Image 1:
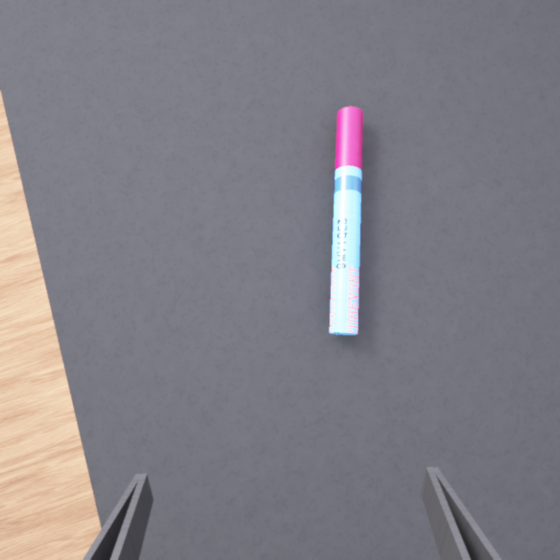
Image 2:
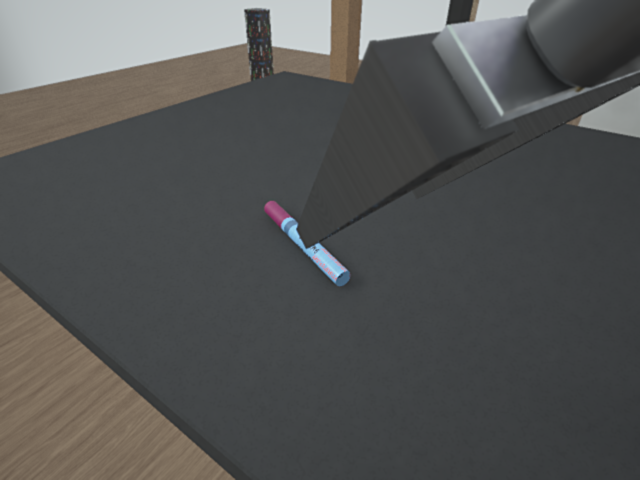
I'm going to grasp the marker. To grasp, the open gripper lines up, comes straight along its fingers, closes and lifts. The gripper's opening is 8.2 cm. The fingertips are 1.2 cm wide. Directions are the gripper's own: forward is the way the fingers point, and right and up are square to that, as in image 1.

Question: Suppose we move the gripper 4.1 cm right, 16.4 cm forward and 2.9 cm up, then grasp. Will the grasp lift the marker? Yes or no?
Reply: Yes

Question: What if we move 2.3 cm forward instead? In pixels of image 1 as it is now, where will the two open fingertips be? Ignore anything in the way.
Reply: (167, 426) and (403, 420)

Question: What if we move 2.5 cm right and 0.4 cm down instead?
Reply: (234, 492) and (504, 486)

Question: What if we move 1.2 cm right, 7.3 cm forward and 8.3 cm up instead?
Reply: (198, 153) and (426, 147)

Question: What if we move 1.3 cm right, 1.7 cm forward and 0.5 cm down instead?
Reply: (202, 450) and (443, 444)
